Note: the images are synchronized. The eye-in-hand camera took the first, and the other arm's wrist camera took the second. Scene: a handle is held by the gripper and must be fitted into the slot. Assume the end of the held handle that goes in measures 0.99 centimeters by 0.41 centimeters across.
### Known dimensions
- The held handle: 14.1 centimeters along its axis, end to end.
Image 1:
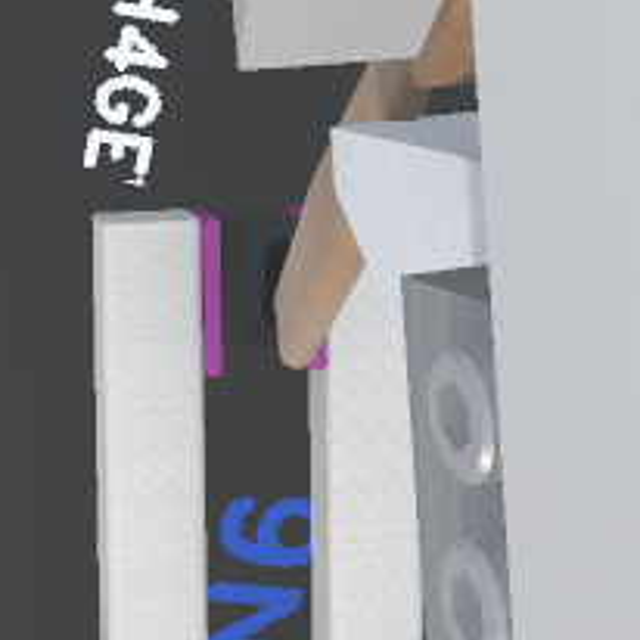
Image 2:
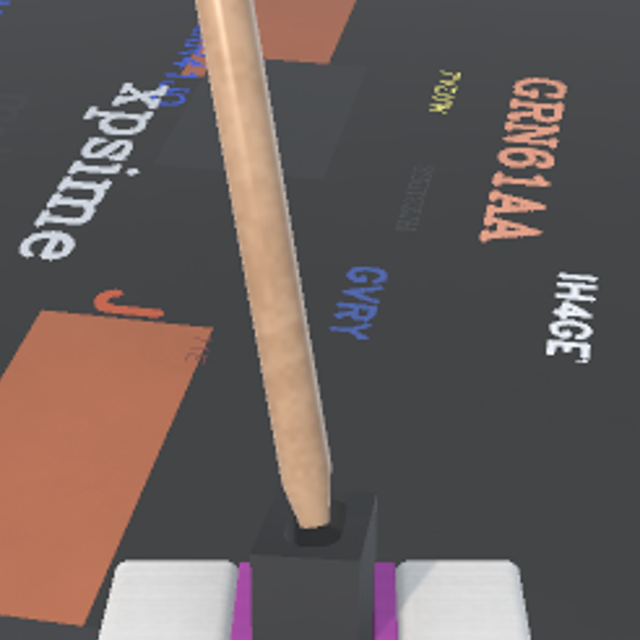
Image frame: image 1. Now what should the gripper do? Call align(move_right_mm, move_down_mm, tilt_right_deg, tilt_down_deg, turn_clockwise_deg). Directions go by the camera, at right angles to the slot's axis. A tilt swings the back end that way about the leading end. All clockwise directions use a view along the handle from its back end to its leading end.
align(-0.2, -5.4, 11, 11, 7)
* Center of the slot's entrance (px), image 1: [284, 282]
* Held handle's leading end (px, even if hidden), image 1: [292, 329]
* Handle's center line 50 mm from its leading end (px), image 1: [329, 242]
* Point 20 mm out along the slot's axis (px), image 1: [331, 284]
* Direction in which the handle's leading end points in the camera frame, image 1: [-0.02, 0.29, 0.96]
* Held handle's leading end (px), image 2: [315, 519]
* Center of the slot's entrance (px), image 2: [316, 521]
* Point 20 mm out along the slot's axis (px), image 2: [317, 303]
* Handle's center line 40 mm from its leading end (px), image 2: [229, 23]
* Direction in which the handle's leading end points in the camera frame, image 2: [0.16, 0.94, 0.29]
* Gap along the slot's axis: 3 mm
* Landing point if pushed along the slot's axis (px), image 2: [315, 546]
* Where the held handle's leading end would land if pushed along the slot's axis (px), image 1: [286, 329]
